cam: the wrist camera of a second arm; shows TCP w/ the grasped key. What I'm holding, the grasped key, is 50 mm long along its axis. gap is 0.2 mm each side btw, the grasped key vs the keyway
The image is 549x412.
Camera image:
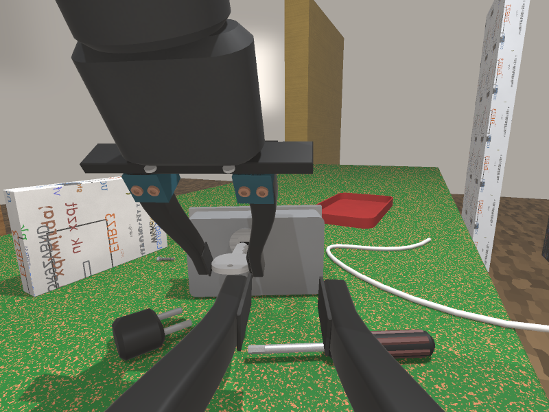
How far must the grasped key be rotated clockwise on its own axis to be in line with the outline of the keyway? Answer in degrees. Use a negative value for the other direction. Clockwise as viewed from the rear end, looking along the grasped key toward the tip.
0.0

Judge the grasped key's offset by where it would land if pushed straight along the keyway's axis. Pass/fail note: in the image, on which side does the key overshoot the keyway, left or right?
Left

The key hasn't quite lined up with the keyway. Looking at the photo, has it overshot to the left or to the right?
It has overshot to the left.

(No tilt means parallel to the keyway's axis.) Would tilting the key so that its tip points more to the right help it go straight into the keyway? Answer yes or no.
no

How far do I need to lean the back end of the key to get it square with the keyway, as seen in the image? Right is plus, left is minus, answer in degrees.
6.0°

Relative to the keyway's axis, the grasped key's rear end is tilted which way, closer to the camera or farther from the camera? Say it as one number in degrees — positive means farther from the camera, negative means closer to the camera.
+1.5

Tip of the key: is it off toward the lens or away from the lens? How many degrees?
Toward the lens, 1.5°

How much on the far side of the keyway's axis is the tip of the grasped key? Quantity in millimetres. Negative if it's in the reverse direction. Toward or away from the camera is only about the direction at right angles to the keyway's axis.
0.0

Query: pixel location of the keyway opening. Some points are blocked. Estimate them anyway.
[245, 243]

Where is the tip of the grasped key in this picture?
[242, 244]

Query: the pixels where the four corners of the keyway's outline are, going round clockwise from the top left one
[239, 241], [250, 241], [250, 245], [240, 245]

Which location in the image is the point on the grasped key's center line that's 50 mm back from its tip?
[228, 271]

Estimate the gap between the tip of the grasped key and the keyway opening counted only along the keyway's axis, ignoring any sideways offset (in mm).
3.0 mm

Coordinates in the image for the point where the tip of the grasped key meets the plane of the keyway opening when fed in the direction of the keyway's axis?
[243, 243]

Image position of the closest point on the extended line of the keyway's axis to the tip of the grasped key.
[244, 244]

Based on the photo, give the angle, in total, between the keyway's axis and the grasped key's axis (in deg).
6.2 deg
